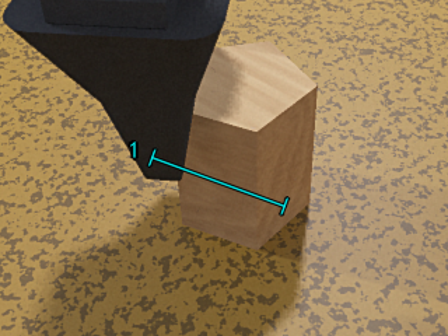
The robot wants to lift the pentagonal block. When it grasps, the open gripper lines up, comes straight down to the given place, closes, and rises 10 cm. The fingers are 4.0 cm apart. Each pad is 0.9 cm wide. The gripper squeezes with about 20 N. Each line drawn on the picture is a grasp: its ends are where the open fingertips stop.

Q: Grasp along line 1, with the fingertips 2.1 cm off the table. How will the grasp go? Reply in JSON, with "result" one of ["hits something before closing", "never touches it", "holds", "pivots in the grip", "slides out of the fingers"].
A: {"result": "holds"}
